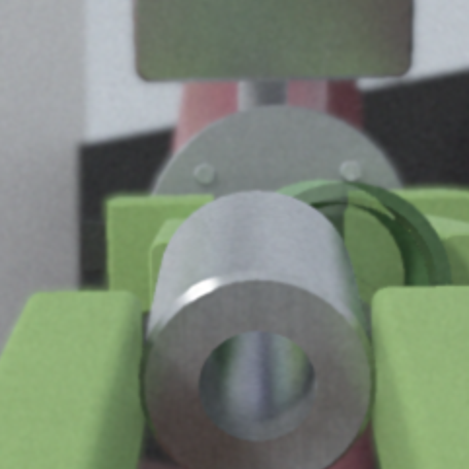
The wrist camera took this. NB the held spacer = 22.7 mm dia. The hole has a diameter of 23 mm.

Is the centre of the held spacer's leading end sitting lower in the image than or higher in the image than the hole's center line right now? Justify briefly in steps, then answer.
Leading end at [256, 285], hole at [347, 289]
Gap along the axis ≈ 21.7 mm
Pushed straight in, it lands at [239, 270]
Its miss has a component of 19.7 px toward the top of the picture
Scale that way ≈ 7.46 px/mm
Offset = 19.7 / 7.46 = 2.6 mm
So: higher
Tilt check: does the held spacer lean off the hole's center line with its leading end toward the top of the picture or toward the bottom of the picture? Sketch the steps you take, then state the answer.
Leading end at [256, 285]
20 mm back along its center line: [257, 349]
If it were straight, that would be at [276, 302]
The difference has a component of 47.5 px toward the bottom of the picture
At about 9.84 px/mm, that's 47.5 / 9.84 = 4.8 mm
Its back end leans asin(4.8 / 20) = 14° that way, so its leading end points toward the top of the picture
So: up
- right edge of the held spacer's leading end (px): [353, 287]
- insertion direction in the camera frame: [-0.12, -0.03, 0.99]
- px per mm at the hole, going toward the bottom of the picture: 7.4
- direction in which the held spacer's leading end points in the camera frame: [-0.02, -0.27, 0.96]
